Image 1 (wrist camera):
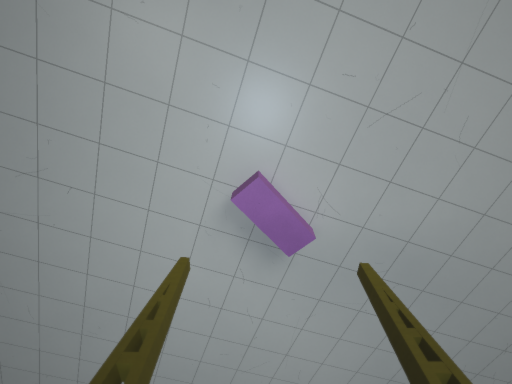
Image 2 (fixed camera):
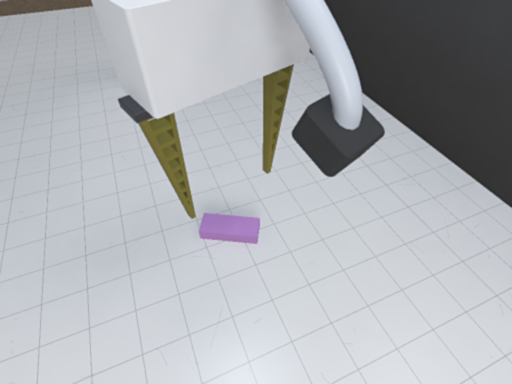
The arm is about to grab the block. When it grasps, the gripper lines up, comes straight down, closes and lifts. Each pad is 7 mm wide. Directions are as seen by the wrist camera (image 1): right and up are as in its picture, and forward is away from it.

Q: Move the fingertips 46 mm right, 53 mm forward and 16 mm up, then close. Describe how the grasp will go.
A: A finger hits the block on the way in.

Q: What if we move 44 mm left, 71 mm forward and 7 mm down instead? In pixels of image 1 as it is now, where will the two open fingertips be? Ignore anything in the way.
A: (157, 246) and (264, 250)

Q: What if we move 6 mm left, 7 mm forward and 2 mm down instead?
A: (182, 262) and (340, 267)

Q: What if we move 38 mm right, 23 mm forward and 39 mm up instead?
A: (265, 185) and (406, 190)

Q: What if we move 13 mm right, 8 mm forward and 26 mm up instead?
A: (219, 209) and (377, 214)
